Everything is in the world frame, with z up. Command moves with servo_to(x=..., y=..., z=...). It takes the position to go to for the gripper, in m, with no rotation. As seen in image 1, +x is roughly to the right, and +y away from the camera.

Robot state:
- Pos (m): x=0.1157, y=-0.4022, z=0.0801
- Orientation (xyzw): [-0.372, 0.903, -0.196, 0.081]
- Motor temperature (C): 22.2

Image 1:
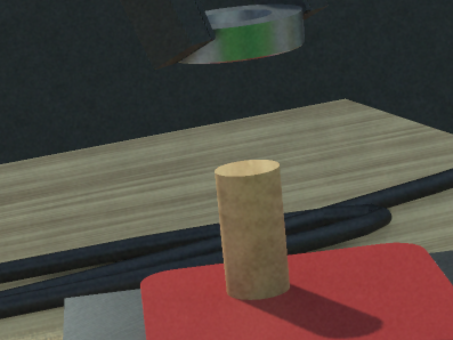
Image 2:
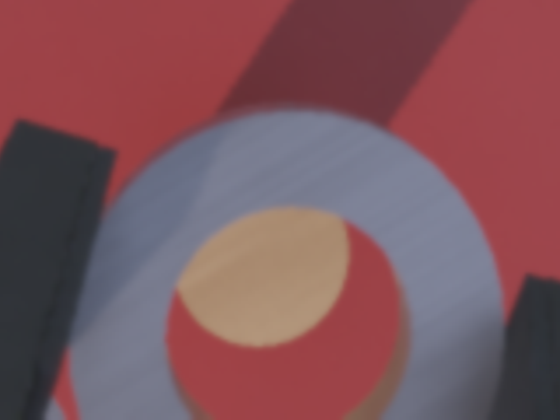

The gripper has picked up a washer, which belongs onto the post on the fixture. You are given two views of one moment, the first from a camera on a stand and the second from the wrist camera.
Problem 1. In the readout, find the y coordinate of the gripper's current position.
-0.4022 m
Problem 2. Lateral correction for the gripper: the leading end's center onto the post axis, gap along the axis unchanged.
servo_to(x=0.1157, y=-0.4022, z=0.0801)
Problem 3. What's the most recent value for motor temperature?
22.2 C
